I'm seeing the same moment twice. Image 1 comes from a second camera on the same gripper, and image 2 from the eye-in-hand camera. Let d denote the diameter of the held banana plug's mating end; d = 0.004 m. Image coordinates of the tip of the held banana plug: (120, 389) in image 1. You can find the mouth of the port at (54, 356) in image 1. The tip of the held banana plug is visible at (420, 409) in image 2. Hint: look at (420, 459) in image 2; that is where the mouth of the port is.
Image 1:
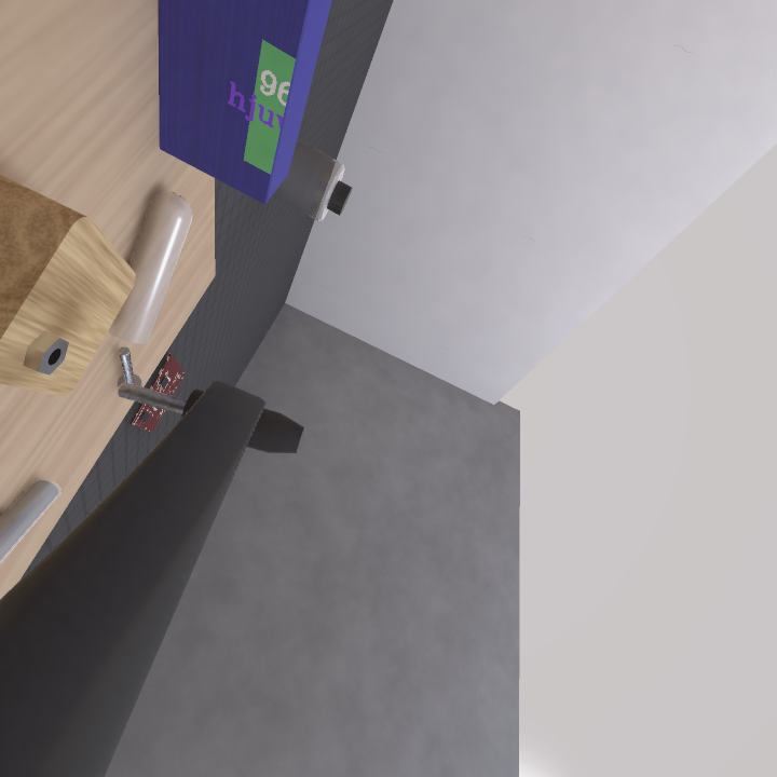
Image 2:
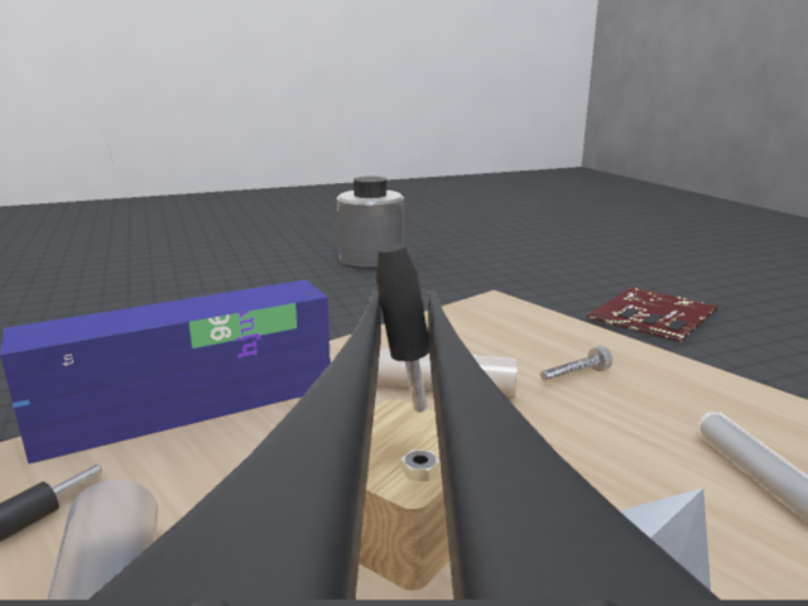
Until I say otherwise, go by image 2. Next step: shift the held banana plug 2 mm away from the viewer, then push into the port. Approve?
Not yet. Tilt the held banana plug's tail end 9° to the right, pivoting on its leading end. Then make that move, and push it straight in.
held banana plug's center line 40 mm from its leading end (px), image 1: (273, 432)
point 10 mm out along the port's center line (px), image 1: (94, 373)
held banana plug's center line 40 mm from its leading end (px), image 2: (396, 275)
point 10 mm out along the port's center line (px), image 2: (420, 430)
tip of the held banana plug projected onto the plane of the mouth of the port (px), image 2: (420, 463)
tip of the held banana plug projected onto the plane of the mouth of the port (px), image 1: (49, 359)
